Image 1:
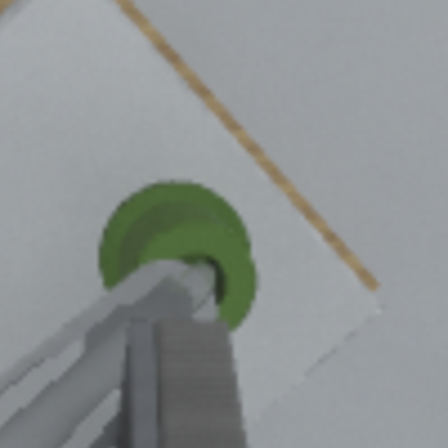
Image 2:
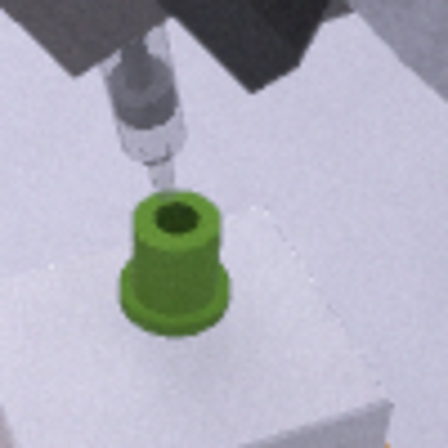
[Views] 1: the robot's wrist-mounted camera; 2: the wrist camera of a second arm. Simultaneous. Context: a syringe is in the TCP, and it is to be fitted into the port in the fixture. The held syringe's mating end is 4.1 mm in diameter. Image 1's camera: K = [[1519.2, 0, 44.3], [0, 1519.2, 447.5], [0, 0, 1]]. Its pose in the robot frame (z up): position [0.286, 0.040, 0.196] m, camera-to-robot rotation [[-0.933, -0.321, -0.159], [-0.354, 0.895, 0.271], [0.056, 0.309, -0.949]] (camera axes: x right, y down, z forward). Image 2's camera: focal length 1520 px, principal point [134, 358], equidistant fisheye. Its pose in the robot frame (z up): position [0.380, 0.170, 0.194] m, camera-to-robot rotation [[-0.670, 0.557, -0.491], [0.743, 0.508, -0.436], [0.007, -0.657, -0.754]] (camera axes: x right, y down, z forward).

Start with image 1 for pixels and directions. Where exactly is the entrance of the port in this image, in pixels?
[194, 285]
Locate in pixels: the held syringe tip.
[200, 277]
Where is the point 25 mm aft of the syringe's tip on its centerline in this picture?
[146, 328]
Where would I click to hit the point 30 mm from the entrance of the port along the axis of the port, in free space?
[244, 354]
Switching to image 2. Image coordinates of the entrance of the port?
[177, 218]
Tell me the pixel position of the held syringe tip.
[165, 191]
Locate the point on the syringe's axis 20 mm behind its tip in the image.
[149, 122]
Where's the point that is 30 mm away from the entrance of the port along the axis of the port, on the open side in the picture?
[182, 62]
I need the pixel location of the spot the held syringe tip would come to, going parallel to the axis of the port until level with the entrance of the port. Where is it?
[165, 215]
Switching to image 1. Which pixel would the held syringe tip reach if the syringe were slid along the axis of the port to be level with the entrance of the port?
[193, 268]
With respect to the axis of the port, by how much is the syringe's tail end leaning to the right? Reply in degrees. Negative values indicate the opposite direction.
-20
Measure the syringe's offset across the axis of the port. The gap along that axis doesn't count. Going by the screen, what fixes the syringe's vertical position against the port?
Bring it lower
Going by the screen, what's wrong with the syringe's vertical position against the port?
It's high
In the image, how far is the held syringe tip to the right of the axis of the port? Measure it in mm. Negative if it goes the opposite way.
-0.2
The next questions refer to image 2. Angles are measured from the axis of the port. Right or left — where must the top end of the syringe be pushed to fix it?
It must be pushed to the right.
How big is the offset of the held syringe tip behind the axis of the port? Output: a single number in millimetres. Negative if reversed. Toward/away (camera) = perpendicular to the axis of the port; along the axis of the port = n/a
+0.5
